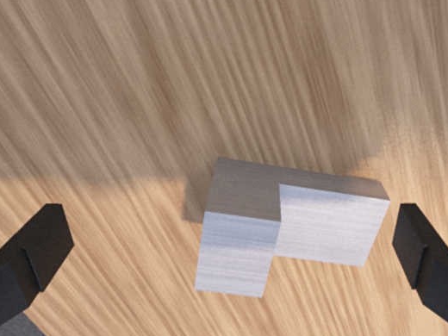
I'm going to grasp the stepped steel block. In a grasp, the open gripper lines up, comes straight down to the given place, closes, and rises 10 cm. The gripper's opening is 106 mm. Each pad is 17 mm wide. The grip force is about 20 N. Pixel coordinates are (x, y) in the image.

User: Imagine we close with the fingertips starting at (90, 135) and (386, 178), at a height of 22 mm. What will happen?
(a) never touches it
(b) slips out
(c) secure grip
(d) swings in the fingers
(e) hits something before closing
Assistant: a
